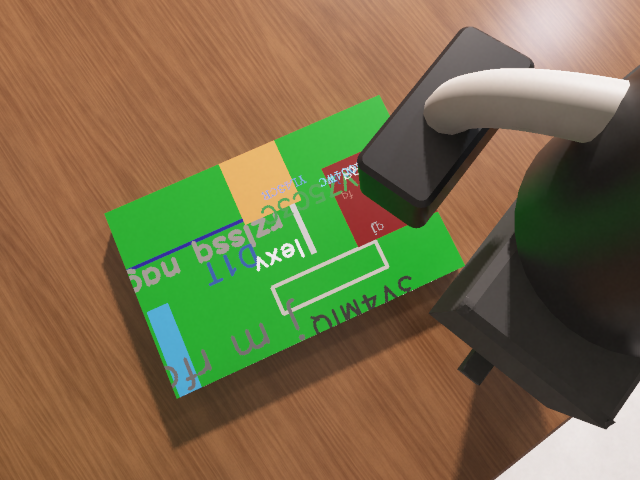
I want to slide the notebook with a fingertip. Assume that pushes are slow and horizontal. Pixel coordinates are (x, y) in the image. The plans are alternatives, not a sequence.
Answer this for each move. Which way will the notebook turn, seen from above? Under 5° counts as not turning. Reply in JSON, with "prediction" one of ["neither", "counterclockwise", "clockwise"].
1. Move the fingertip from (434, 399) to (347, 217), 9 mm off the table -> {"prediction": "counterclockwise"}
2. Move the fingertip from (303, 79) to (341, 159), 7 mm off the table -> {"prediction": "clockwise"}
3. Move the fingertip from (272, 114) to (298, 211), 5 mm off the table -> {"prediction": "clockwise"}
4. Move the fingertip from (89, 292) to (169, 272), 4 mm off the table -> {"prediction": "neither"}
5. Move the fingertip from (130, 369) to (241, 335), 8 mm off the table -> {"prediction": "counterclockwise"}
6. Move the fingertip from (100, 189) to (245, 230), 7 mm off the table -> {"prediction": "counterclockwise"}
